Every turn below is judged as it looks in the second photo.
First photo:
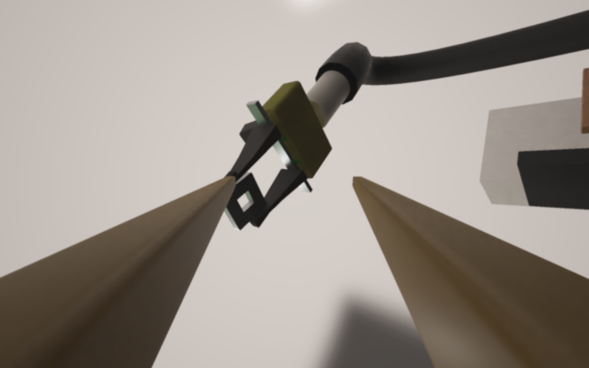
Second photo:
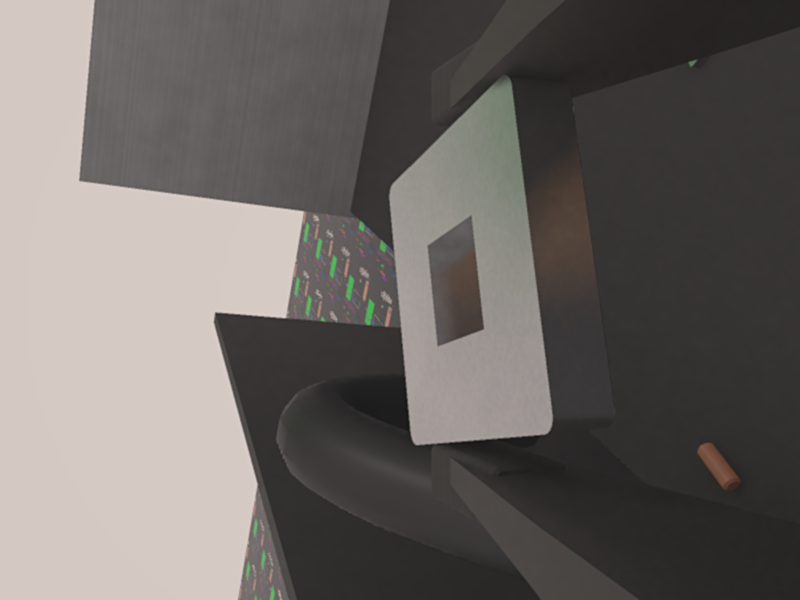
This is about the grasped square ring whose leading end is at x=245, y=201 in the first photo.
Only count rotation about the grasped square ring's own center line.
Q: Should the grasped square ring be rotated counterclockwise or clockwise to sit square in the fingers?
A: Clockwise
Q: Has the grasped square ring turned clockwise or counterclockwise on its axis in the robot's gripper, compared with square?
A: Counterclockwise
